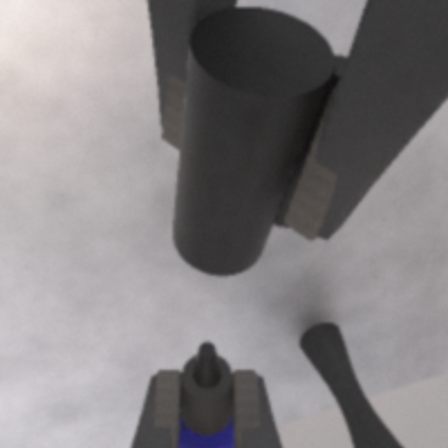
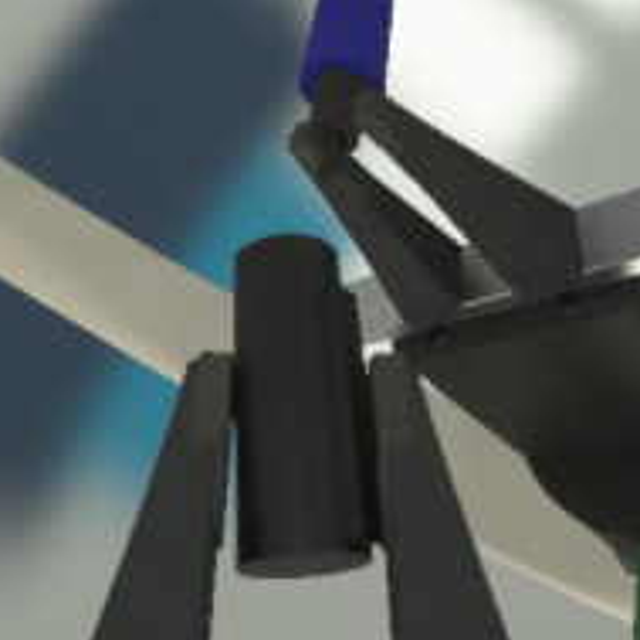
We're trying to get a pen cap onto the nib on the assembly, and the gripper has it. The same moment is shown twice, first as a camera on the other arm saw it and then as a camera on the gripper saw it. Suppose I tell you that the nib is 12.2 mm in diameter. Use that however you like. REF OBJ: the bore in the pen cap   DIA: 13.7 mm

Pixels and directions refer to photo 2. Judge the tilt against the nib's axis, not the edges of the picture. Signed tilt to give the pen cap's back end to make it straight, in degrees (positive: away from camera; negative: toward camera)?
-5°
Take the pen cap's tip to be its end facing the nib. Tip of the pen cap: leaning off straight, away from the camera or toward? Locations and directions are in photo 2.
Toward
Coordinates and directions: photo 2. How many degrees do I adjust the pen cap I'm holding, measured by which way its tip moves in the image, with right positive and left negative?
14°
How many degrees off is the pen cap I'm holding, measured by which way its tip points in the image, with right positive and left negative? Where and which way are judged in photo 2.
-14°
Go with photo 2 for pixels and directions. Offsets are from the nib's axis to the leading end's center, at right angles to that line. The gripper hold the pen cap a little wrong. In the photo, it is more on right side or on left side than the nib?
Left side
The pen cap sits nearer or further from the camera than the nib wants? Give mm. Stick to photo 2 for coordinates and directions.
Nearer, 7.0 mm.
